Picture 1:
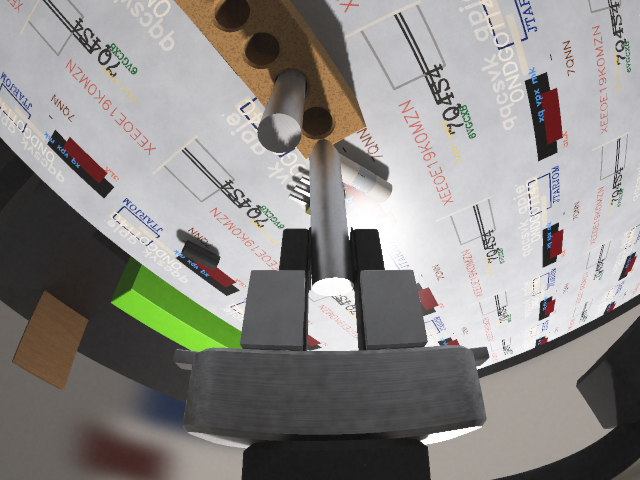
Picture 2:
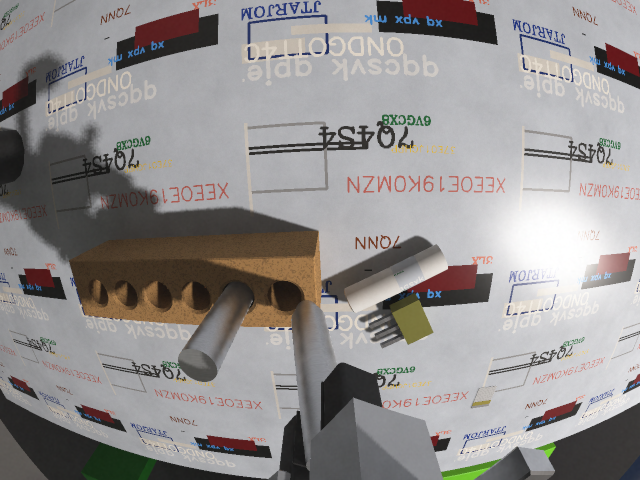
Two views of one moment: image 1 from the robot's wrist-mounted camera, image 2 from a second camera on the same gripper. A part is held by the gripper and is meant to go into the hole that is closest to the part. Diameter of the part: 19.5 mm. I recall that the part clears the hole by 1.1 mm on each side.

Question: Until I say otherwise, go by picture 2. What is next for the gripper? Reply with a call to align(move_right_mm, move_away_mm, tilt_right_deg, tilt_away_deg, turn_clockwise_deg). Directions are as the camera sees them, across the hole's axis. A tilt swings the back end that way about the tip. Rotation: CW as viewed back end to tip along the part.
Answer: align(-14.8, 0.4, -10, -2, 0)
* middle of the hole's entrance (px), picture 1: (316, 122)
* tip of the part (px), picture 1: (323, 146)
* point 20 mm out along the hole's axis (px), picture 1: (316, 135)
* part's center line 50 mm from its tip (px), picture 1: (327, 201)
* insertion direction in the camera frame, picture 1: [-0.01, -0.71, 0.70]
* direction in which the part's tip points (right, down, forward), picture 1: [-0.04, -0.82, 0.57]
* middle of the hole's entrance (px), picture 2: (284, 297)
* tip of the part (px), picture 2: (306, 308)
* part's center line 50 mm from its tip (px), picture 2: (316, 365)
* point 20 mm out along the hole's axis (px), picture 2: (279, 313)
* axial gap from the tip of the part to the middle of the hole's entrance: 7.6 mm
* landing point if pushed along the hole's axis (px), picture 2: (307, 302)
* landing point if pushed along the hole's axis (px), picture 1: (323, 141)

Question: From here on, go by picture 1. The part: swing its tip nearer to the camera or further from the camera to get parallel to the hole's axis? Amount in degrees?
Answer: further, 10 degrees

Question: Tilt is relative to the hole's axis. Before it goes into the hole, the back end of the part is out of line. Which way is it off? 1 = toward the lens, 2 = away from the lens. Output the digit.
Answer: 2
